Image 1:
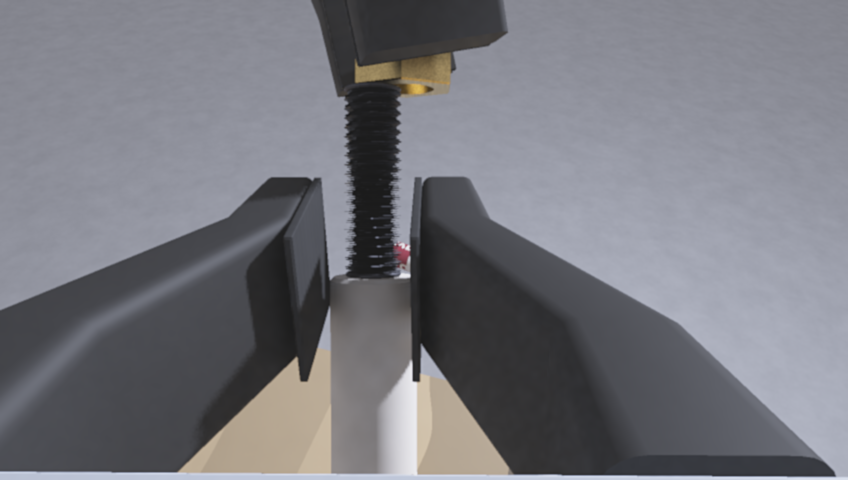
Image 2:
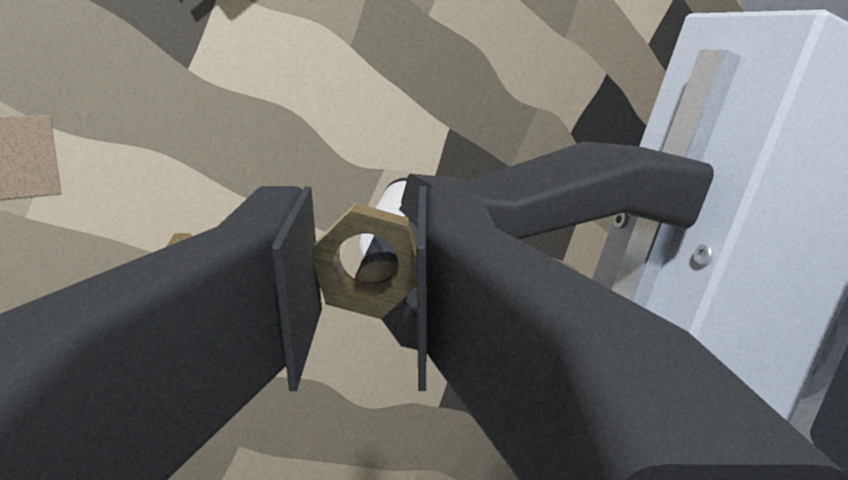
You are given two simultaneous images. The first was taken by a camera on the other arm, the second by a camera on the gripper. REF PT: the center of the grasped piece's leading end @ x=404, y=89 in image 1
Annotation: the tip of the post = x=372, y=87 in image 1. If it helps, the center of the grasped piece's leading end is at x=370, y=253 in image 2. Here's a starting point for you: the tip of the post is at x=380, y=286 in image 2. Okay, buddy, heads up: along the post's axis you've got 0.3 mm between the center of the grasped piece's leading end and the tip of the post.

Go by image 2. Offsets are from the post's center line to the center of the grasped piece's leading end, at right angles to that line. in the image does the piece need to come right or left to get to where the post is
right
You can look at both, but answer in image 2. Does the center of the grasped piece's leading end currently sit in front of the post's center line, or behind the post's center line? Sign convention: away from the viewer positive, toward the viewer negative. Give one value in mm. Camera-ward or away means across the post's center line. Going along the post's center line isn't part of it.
-5.0
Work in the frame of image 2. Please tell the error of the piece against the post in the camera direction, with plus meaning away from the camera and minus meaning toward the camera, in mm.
-5.0 mm
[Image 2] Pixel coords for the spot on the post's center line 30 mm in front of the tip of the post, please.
x=362, y=352
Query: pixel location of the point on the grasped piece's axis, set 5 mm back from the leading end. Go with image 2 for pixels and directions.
x=367, y=260
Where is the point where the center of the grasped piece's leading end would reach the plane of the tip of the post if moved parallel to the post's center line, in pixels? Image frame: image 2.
x=370, y=253
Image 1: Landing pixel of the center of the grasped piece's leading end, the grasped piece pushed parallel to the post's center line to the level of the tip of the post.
x=404, y=91
